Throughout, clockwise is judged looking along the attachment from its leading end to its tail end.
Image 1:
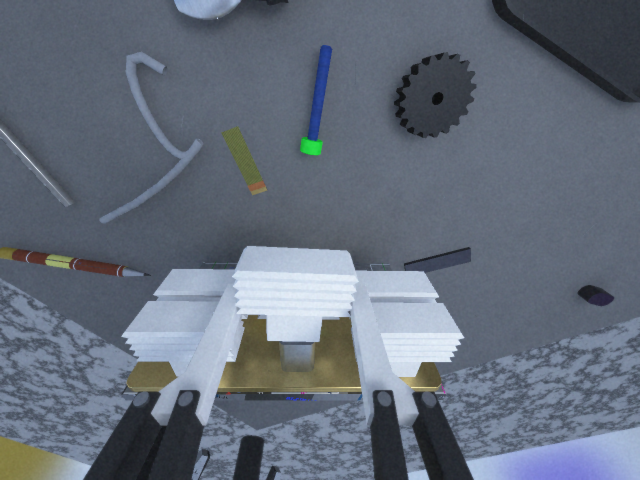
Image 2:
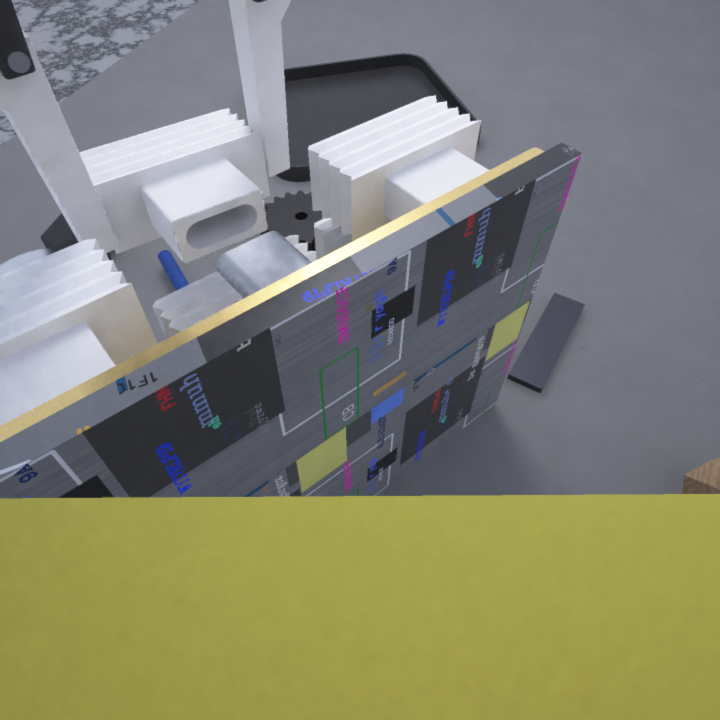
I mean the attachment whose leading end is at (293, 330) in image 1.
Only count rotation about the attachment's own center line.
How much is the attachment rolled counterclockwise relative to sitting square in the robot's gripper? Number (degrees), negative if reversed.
-2.1

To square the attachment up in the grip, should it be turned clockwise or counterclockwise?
counterclockwise
